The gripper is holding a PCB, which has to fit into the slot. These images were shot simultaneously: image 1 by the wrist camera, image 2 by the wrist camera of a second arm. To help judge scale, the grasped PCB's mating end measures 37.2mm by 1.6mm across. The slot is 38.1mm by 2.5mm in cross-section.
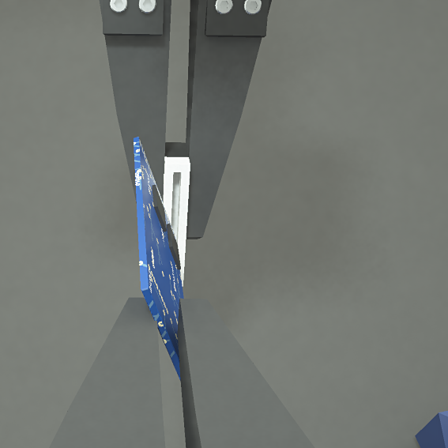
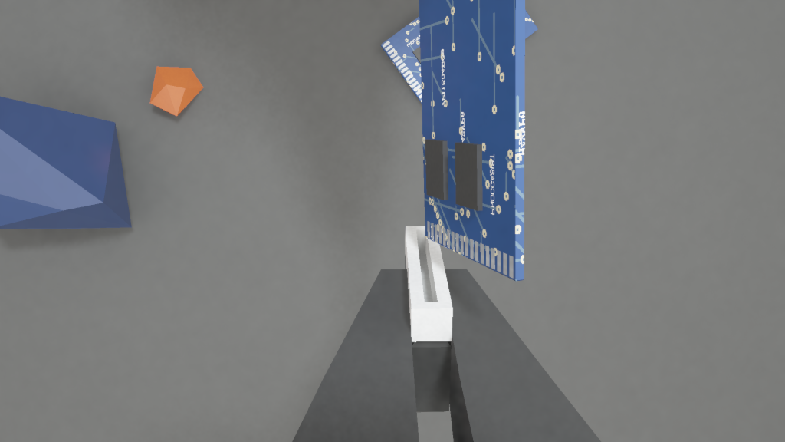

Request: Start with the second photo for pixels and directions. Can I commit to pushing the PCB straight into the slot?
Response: Not yet. Swing the PCB's back end 3° right and 9° to the near side, pivoting on its tip. Twist it 20° clockwise, as seen from its back end. Move the PCB 8.5 mm left and 15.6 mm to the far side. Then slide it straight in.
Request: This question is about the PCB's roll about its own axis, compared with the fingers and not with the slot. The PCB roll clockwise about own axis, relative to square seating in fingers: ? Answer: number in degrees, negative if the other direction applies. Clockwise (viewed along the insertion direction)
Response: -20
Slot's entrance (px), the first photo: (174, 227)
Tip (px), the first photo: (155, 189)
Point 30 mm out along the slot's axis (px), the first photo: (180, 273)
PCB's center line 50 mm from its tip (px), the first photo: (166, 299)
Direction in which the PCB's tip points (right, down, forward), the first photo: [-0.01, -0.57, 0.82]
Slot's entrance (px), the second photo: (425, 261)
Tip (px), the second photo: (467, 256)
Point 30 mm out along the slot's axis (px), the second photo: (427, 124)
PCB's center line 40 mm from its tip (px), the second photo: (464, 36)
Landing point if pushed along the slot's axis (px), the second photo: (465, 295)
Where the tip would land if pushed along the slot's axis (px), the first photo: (154, 180)
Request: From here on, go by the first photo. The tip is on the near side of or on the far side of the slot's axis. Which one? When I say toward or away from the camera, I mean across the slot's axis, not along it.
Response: Near side
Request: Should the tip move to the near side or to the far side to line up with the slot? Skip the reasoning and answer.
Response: Far side
